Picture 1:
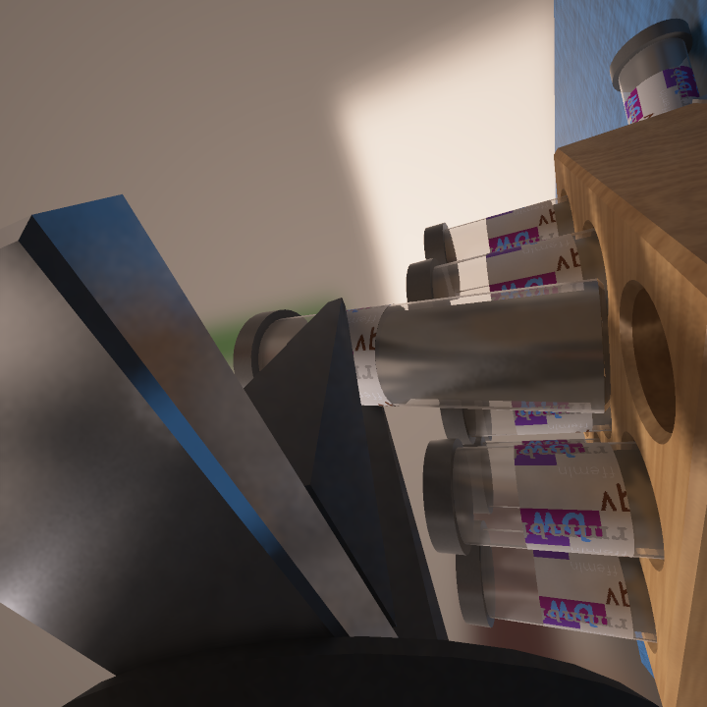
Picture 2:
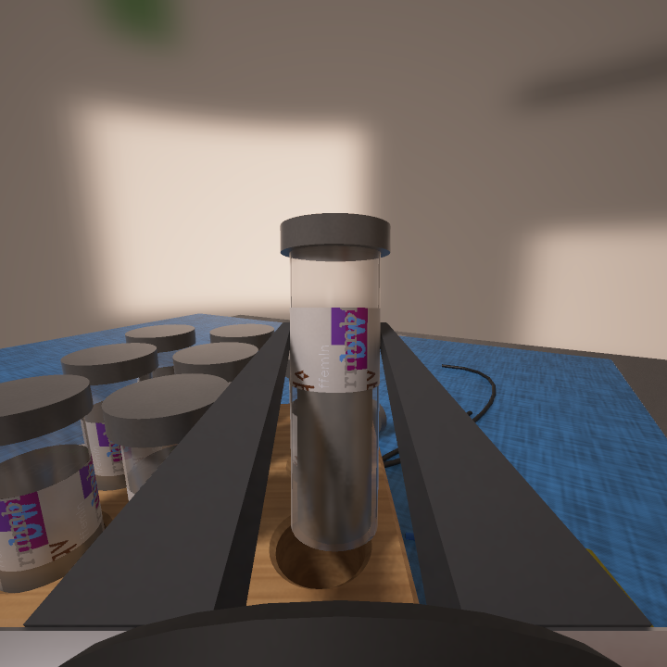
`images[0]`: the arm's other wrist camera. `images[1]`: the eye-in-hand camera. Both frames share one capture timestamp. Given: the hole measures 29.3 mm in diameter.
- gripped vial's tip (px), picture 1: [605, 345]
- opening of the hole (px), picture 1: [642, 360]
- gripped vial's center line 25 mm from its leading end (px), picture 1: [481, 351]
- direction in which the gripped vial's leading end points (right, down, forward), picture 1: [0.85, -0.04, -0.53]
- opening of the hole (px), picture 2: [320, 542]
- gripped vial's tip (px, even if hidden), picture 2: [334, 524]
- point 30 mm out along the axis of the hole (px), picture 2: [319, 460]
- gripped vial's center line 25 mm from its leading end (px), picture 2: [334, 449]
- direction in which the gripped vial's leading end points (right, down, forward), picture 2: [0.00, 1.00, 0.07]
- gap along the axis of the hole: 6.1 mm
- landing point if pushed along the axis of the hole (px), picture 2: [334, 540]
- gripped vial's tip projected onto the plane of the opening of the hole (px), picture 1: [641, 340]

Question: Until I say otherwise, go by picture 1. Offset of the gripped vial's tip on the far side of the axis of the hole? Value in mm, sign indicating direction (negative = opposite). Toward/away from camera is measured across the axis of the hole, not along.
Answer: -2.1

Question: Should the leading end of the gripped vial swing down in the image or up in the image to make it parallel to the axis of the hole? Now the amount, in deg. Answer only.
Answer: up, 5.6°

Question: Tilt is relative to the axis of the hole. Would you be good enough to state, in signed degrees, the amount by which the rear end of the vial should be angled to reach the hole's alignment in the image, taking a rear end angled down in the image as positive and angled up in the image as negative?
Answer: +5.6°

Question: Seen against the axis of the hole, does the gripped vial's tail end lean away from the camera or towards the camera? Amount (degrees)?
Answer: away, 6.9°

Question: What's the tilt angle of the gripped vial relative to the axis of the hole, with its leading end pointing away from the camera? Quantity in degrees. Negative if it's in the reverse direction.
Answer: -6.9

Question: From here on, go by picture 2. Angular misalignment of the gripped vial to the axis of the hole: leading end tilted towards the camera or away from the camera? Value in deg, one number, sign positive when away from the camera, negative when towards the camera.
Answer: -8.9

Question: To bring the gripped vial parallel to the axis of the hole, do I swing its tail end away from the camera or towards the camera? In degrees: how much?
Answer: towards, 8.9°
